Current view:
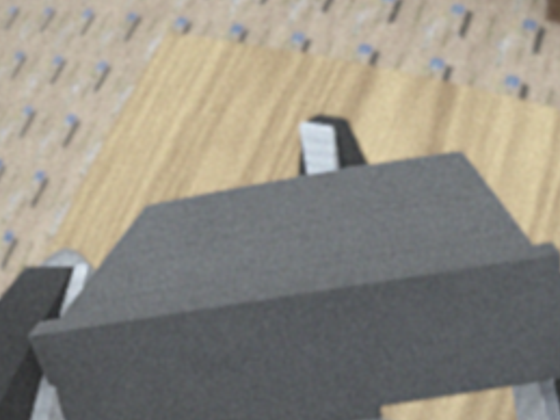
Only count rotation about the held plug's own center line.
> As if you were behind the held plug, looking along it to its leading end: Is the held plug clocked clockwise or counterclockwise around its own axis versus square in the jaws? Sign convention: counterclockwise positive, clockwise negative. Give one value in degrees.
+12

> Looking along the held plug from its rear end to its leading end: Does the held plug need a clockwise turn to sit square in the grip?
Yes

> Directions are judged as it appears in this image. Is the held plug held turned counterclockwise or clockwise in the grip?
Counterclockwise
